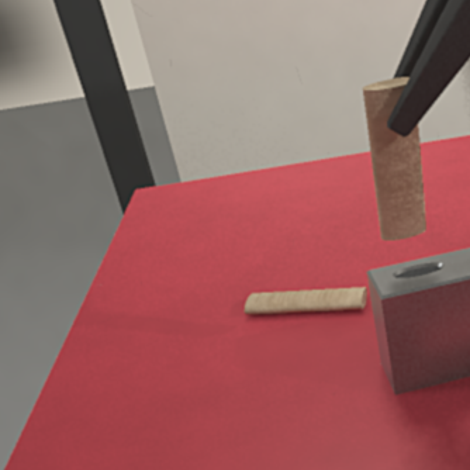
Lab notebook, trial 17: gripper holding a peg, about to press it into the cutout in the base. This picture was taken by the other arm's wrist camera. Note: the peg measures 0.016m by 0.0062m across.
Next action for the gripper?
Tilt the peg's top 10 deg further from the camera, pivoting on its lower end. Move the peg 3.4 mm to the right. Then slide it straight in.
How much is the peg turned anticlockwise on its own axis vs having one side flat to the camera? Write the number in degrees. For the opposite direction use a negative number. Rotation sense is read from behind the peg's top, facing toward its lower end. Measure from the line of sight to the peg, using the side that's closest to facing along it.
13
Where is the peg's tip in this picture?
[404, 233]
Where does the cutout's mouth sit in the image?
[418, 270]
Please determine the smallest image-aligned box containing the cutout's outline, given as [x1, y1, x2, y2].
[395, 263, 441, 276]
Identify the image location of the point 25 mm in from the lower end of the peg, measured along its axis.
[397, 167]
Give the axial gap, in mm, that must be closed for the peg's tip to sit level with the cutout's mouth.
14.4 mm
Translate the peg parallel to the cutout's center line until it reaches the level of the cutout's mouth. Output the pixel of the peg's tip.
[408, 271]
